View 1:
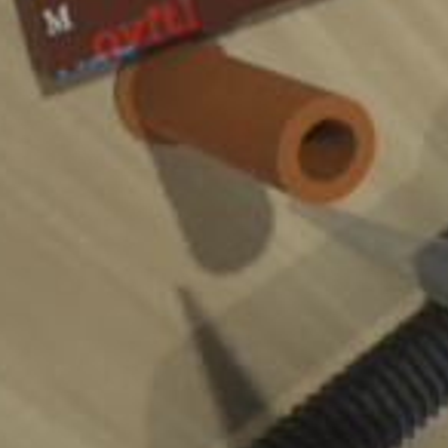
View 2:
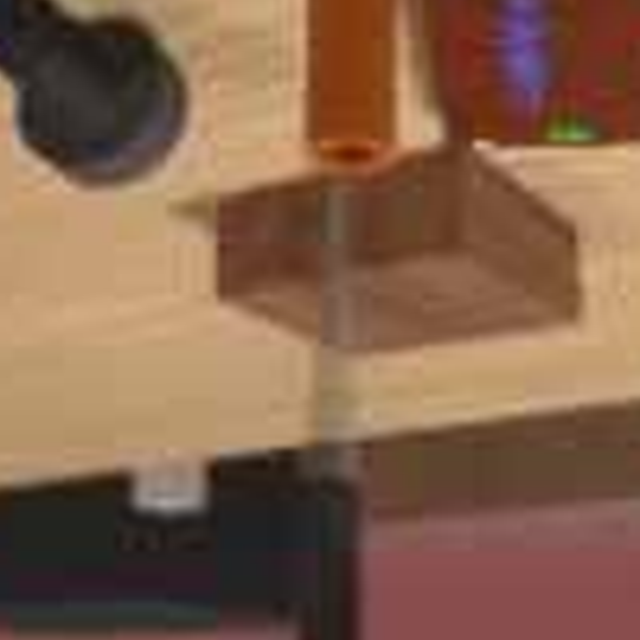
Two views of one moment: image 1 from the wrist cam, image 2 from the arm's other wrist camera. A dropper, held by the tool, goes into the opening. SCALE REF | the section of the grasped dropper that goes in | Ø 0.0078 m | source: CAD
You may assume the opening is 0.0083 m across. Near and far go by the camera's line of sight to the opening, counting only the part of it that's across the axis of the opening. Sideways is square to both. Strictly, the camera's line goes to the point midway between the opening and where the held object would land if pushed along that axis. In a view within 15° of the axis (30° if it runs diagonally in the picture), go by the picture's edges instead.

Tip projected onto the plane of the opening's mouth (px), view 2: (336, 129)
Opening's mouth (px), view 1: (327, 150)
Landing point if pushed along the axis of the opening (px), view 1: (257, 187)
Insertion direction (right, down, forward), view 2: [0.02, -0.98, 0.20]
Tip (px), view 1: (293, 204)
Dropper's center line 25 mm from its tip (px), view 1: (423, 261)
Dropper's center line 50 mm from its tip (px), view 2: (330, 534)
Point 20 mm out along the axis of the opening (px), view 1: (417, 187)
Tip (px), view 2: (335, 184)

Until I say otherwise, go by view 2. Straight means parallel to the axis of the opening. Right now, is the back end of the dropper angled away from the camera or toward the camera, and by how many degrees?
Away from the camera, 2.5 degrees

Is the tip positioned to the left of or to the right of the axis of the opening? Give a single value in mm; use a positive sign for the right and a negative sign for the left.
-2.0

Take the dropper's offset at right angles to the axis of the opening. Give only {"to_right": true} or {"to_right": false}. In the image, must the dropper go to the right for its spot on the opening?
{"to_right": true}
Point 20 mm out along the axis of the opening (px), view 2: (348, 281)
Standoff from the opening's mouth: 8.5 mm

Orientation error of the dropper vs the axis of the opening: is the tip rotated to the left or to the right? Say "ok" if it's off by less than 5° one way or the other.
ok
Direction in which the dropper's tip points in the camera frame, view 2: [0.02, -0.99, 0.16]
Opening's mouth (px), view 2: (350, 155)

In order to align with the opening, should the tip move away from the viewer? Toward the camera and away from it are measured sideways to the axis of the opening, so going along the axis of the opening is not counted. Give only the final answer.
Yes

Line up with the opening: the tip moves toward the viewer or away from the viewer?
Away
